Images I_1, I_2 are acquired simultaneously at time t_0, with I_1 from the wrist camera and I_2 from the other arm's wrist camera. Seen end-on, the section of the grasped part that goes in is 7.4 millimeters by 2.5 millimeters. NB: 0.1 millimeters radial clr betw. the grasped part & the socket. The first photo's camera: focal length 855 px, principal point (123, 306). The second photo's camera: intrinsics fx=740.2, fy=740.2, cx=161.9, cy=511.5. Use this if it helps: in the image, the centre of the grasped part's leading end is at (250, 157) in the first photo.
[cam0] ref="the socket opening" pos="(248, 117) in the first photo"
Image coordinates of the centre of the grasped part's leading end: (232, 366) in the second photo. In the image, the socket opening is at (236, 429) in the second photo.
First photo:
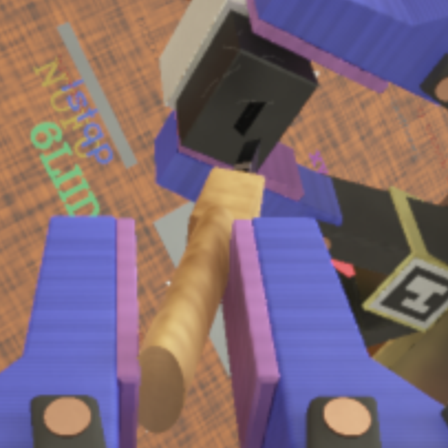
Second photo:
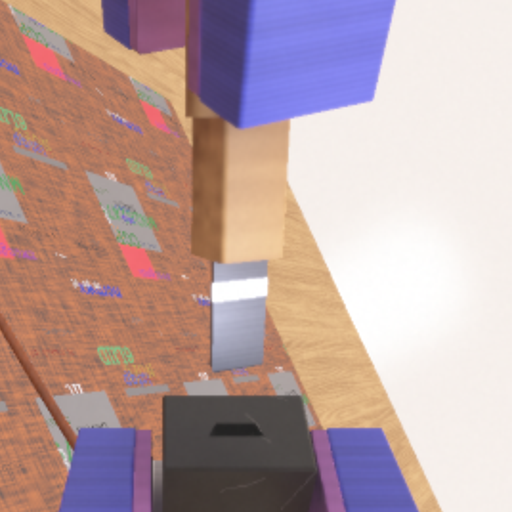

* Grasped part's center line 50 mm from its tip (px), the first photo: (176, 340)
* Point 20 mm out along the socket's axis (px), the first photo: (264, 187)
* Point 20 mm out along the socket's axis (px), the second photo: (248, 302)
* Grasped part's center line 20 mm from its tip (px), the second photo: (237, 197)
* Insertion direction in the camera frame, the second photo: [0.00, 0.67, 0.74]
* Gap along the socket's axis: 11 mm
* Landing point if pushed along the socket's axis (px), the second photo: (227, 428)
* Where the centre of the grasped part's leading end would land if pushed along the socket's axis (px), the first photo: (242, 121)
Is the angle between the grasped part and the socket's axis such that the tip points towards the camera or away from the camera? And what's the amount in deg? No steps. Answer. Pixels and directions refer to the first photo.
Away, 13°
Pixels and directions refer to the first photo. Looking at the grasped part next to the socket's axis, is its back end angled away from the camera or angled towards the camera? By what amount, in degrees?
Towards, 13°
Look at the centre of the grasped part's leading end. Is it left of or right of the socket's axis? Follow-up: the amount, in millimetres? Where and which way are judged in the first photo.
Left, 1 mm
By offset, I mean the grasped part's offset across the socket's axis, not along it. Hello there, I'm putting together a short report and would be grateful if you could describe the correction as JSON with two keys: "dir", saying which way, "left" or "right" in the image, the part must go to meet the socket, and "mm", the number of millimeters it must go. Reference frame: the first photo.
{"dir": "right", "mm": 1}
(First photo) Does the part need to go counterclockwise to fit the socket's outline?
No
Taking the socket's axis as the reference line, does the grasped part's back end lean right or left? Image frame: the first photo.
Left
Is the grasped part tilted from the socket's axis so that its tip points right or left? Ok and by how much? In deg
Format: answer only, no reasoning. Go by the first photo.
Right, 15°
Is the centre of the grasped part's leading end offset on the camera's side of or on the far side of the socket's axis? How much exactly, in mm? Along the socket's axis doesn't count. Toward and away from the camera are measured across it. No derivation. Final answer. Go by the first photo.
Far side, 1 mm
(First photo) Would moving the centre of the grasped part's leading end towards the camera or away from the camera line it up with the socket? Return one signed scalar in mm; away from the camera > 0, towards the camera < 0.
-1
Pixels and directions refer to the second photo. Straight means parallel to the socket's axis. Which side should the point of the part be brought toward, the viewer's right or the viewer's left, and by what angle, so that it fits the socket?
The viewer's left, 3°
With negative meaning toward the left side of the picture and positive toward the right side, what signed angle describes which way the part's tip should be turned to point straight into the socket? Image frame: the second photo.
-3°
